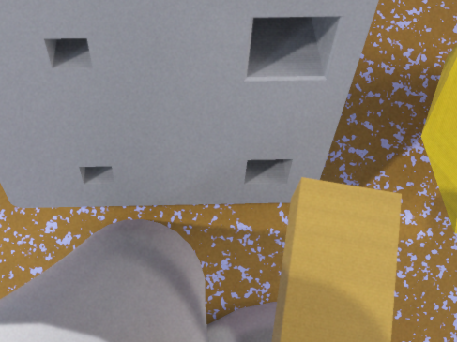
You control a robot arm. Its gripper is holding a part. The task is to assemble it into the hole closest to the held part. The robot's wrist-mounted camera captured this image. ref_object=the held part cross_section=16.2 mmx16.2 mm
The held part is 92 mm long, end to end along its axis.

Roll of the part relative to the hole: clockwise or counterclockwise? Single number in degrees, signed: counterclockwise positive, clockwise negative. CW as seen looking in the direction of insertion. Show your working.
Across its tip, its midline runs from (295, 188) to (388, 204)
Matched to the hole, that would run from (296, 188) to (387, 204)
So it's rolled about 2° counterclockwise
So: +2
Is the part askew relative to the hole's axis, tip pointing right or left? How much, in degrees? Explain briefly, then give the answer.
Tip at (341, 196)
20 mm back along its center line: (329, 312)
If it were straight, that would be at (365, 306)
The difference has a component of 36.5 px left
At about 6.34 px/mm, that's 36.5 / 6.34 = 5.8 mm
Its back end leans asin(5.8 / 20) = 17° that way, so its tip points right
So: 17° right
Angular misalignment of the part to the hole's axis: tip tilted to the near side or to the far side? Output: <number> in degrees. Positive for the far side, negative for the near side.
-15
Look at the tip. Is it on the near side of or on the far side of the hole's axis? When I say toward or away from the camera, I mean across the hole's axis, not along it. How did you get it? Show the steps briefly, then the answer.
Tip at (341, 196), hole at (291, 50)
Gap along the axis ≈ 30.4 mm
Pushed straight in, it lands at (315, 71)
Its miss has a component of 25.2 px to the far side
Scale that way ≈ 3.33 px/mm
Offset = 25.2 / 3.33 = 7.6 mm
So: far side
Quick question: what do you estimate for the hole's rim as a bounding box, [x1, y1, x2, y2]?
[246, 18, 340, 79]
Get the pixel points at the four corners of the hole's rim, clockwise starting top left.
(253, 19), (340, 18), (324, 77), (246, 79)
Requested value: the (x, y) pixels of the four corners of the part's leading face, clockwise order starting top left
(301, 177), (401, 193), (376, 213), (290, 198)
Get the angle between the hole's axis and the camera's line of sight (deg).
46
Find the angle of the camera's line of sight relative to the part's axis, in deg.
76
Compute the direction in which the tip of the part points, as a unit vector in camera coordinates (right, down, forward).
[0.18, -0.93, 0.32]
